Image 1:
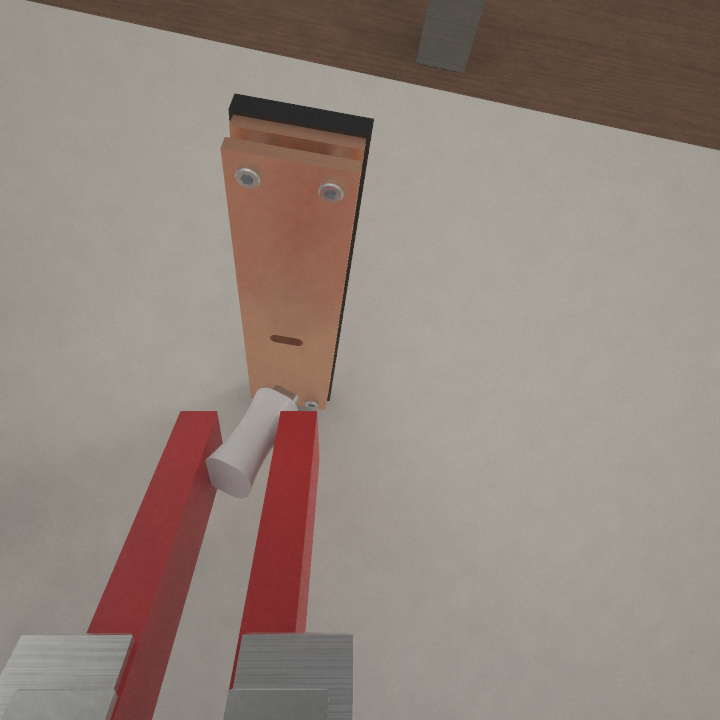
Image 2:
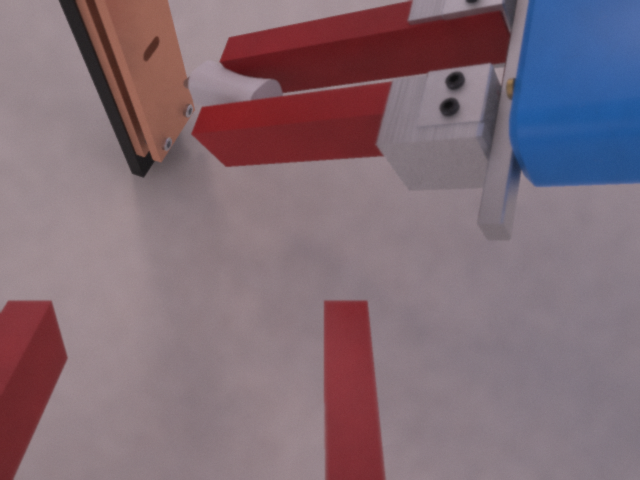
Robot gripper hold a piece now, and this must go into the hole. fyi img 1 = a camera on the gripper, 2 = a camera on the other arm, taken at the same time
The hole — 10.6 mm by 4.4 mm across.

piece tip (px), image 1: (286, 392)
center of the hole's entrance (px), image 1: (286, 340)
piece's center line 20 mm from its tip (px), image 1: (256, 435)
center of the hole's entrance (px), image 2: (151, 48)
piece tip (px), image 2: (192, 78)
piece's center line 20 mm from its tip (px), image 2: (231, 91)
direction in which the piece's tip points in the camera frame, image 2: [-0.75, -0.35, 0.56]
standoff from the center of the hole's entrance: 12.1 mm
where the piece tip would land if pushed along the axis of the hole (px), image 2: (161, 69)
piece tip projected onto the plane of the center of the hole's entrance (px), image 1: (293, 359)
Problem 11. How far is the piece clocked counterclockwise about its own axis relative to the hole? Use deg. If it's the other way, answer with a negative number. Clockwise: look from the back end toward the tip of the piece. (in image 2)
-5
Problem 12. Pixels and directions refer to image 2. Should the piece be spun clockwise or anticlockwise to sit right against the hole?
anticlockwise
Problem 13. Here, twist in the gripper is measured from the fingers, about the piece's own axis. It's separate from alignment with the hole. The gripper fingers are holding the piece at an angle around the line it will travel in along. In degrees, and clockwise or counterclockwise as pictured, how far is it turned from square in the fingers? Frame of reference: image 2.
17 degrees, clockwise
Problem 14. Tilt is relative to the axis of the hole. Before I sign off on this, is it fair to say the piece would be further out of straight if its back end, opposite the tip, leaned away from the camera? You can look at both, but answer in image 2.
No
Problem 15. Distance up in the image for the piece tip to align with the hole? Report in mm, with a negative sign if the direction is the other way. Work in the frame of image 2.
5.6
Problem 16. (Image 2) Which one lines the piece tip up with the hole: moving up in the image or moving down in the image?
up
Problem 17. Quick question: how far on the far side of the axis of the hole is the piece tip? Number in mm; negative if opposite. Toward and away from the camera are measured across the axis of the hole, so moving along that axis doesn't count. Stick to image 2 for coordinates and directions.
10.3
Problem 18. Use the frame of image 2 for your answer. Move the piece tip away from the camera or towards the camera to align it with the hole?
towards
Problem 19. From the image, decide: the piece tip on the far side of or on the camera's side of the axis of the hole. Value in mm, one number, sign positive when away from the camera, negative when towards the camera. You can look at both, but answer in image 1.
11.3
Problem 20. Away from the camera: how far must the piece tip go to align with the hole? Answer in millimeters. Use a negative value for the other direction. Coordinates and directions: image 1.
-11.3
